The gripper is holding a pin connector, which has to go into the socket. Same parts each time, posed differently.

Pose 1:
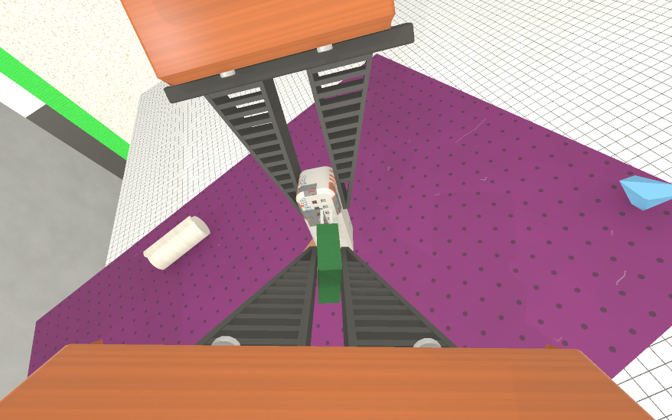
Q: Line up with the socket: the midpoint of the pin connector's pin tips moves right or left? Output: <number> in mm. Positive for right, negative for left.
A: -1
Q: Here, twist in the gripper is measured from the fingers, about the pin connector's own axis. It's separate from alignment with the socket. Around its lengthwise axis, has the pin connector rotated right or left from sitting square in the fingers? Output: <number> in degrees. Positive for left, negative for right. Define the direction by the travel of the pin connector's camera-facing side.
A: 0

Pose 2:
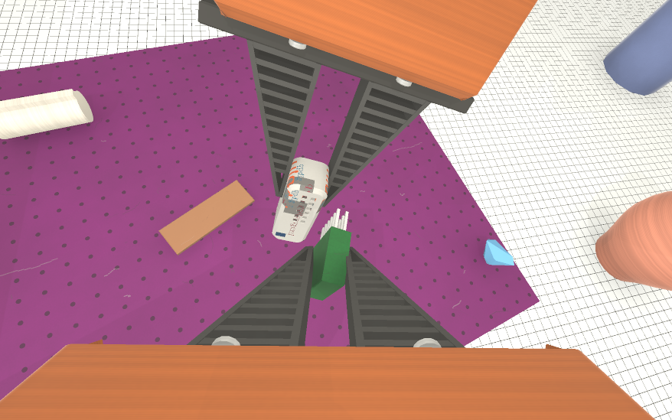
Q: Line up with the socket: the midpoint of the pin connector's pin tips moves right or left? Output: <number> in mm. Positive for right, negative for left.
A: -13
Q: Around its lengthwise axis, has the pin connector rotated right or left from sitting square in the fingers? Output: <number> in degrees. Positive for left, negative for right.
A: -19

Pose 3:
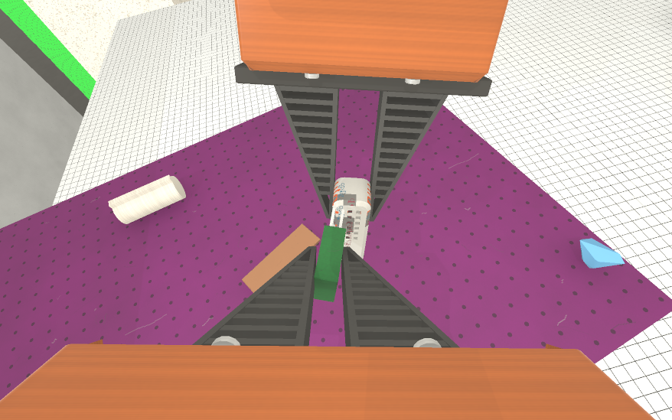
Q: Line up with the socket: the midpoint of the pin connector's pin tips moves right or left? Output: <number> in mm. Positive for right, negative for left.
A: 7
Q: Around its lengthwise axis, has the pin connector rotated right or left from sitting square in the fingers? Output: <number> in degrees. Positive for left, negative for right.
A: -2

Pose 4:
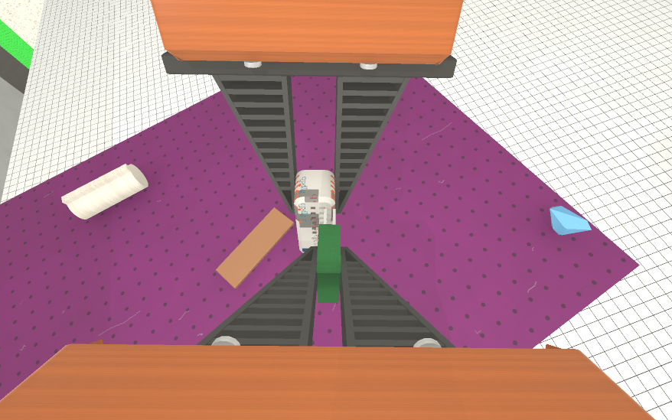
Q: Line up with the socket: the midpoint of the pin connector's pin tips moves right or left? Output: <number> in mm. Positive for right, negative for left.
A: -5
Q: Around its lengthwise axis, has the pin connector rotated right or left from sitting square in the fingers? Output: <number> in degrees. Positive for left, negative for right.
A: 0

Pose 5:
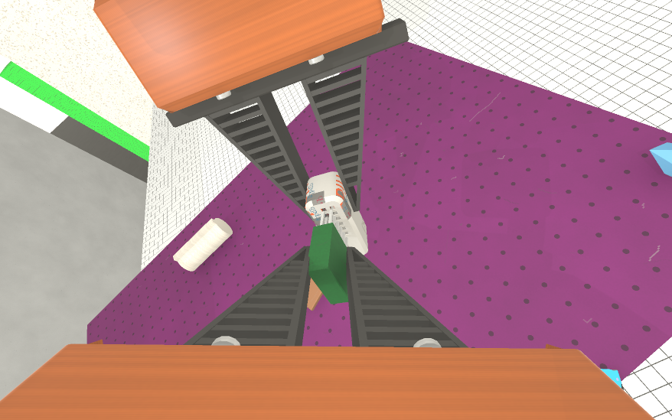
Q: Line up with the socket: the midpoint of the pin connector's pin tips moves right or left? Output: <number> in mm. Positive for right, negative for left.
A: 0
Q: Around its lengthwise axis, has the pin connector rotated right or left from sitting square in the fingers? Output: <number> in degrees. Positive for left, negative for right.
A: 23

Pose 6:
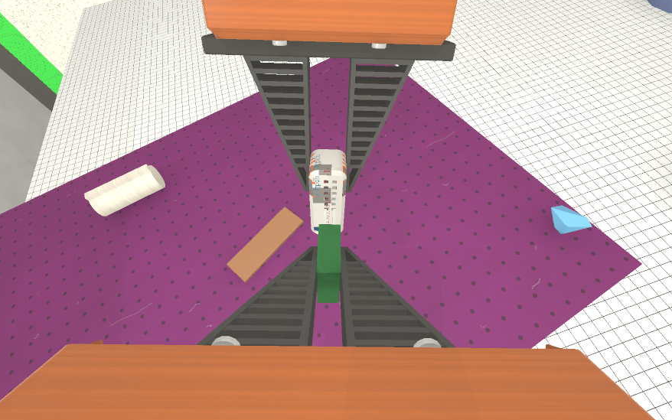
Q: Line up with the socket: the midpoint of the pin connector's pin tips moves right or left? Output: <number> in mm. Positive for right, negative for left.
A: 0
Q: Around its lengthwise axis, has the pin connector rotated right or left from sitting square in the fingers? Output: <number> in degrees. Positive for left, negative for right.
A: 0

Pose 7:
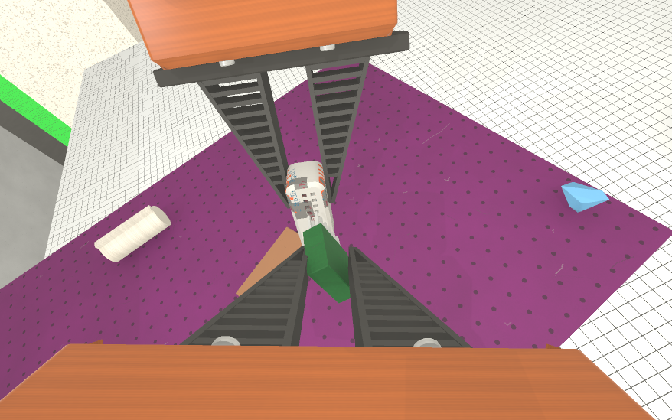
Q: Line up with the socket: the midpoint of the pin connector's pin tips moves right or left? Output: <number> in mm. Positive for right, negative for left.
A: -5
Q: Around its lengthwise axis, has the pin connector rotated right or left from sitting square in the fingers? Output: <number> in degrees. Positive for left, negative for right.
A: 30

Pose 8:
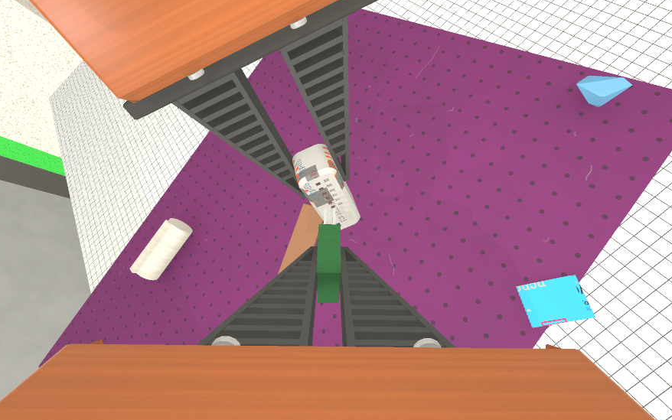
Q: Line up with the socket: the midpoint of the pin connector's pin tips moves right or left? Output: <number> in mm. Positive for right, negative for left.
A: 4
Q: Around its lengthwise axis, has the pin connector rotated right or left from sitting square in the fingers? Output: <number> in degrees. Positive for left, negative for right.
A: 0
